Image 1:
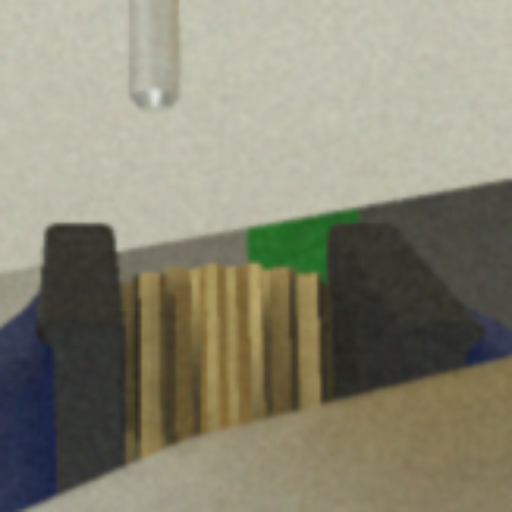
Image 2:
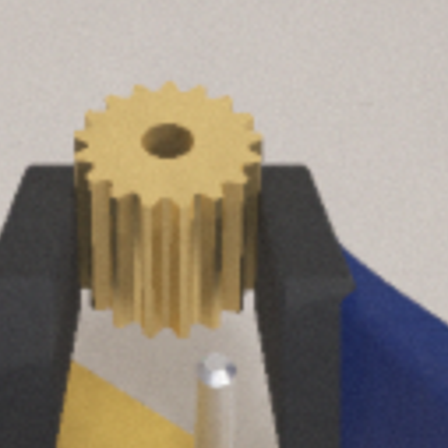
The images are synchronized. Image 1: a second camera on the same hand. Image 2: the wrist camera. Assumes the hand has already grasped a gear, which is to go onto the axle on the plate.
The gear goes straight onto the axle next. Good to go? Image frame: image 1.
No. Shift the gear 0.007 m left and 0.003 m to the far side. Then slide it straight on.
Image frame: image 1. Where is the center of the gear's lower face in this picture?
[221, 290]
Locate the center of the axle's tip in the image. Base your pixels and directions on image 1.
[155, 109]
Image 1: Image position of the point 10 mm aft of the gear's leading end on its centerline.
[223, 388]
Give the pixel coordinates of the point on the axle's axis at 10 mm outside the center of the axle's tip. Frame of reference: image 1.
[156, 201]
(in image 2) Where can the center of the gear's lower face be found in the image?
[167, 267]
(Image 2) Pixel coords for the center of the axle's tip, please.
[215, 362]
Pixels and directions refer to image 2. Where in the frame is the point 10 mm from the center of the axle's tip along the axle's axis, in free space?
[217, 307]
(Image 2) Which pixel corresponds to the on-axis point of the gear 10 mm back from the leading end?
[167, 205]
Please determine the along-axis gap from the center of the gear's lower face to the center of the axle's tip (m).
0.020
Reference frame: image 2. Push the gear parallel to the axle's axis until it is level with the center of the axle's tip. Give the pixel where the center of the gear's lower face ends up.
[167, 383]
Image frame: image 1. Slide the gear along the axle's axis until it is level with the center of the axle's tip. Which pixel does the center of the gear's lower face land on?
[218, 99]
